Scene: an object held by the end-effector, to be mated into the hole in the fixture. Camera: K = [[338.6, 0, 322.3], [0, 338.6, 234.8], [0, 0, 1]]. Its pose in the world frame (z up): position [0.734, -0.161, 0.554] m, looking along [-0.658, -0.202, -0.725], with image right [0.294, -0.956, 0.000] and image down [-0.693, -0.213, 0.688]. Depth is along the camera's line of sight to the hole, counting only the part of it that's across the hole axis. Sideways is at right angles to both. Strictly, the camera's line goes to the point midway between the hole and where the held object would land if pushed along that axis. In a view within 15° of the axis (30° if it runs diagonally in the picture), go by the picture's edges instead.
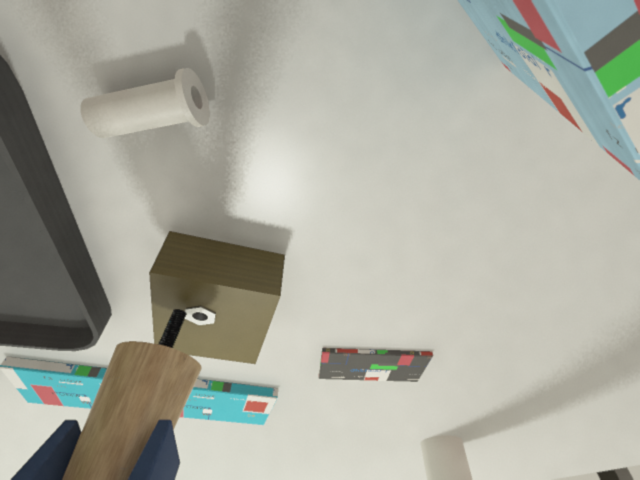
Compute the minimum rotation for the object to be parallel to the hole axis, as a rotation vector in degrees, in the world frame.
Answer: [5, 7, 0]

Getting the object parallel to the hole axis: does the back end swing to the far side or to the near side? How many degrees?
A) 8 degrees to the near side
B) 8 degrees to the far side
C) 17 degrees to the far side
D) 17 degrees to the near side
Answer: A

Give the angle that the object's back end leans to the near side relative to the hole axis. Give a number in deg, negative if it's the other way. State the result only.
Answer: -8

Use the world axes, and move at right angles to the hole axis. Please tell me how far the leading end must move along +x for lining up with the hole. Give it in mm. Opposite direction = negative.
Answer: -4.2

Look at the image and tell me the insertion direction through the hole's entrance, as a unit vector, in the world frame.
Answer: [0.00, 0.00, -1.00]

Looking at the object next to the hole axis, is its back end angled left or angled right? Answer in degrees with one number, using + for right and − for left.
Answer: -4

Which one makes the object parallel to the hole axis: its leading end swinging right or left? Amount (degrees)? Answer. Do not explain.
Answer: left, 4 degrees

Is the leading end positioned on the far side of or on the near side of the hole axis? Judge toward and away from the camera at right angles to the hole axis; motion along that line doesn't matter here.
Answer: near side

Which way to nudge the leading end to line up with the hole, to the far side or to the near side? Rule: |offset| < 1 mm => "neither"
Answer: far side

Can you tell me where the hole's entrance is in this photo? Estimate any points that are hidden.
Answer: (200, 316)

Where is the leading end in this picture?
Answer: (180, 312)

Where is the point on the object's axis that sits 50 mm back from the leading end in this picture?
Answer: (120, 449)

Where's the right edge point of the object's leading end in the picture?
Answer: (187, 314)

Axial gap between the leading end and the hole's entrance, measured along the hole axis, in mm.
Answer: 1.9 mm

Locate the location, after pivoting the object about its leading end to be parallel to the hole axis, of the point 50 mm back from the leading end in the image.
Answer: (131, 447)

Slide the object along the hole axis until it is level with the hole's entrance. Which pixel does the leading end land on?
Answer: (181, 308)

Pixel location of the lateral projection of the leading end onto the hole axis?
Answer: (198, 320)
